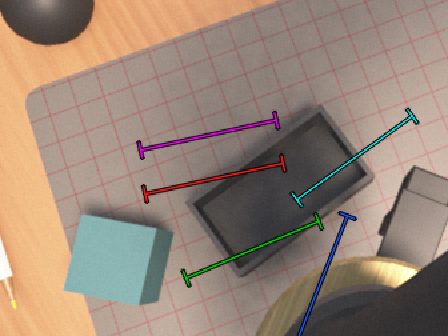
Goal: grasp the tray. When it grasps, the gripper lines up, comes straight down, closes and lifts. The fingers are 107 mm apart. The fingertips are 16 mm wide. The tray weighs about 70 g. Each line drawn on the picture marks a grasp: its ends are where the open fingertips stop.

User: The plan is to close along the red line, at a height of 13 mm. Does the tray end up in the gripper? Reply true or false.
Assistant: true
